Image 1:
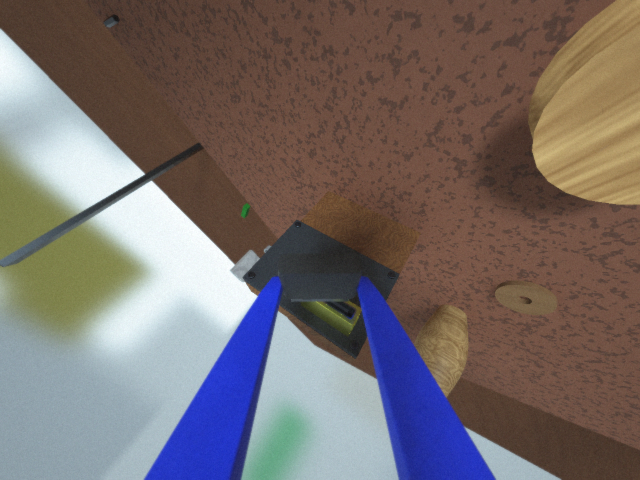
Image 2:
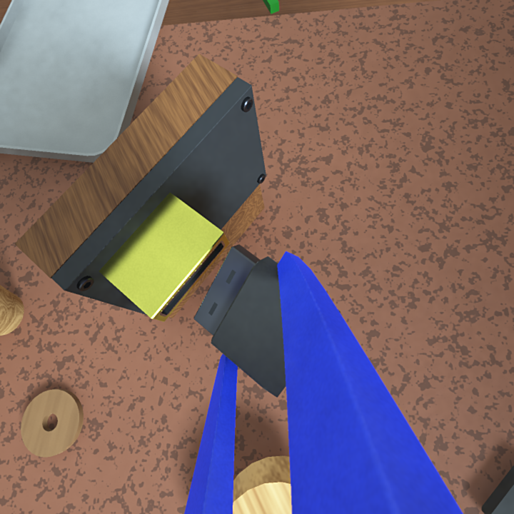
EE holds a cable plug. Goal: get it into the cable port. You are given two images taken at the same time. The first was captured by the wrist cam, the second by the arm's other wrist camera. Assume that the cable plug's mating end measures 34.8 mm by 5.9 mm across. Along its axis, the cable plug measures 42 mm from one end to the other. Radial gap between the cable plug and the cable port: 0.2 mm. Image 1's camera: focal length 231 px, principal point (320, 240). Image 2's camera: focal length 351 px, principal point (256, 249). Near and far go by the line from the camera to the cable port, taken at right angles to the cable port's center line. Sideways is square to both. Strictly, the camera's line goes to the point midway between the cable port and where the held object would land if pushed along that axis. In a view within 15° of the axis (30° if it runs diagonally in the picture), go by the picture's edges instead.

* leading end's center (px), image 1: (320, 297)
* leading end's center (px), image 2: (215, 282)
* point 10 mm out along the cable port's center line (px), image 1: (330, 293)
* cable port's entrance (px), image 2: (193, 278)
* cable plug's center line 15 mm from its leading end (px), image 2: (246, 307)
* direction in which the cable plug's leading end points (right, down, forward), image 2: [-0.78, -0.57, 0.27]
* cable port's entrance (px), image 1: (329, 299)
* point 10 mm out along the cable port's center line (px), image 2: (212, 293)
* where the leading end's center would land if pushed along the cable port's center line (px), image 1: (320, 302)
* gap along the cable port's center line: 9.7 mm
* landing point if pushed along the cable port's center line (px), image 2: (196, 267)

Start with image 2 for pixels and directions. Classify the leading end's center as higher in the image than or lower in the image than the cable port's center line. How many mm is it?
higher, 3.9 mm

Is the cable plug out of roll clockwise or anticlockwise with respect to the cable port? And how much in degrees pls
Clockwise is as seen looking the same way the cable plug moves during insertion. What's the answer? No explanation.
anticlockwise, 34 degrees
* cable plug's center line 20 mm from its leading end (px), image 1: (319, 283)

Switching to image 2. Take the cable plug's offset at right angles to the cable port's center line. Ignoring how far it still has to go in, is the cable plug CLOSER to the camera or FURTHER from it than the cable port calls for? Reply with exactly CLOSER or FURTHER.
CLOSER

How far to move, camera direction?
5.4 mm away from the camera.

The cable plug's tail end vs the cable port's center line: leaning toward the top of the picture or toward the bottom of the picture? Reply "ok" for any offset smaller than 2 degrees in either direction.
ok

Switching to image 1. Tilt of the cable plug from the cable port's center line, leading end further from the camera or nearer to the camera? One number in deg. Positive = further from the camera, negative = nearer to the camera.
0

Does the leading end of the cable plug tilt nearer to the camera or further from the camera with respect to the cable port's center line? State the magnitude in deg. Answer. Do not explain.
0 degrees
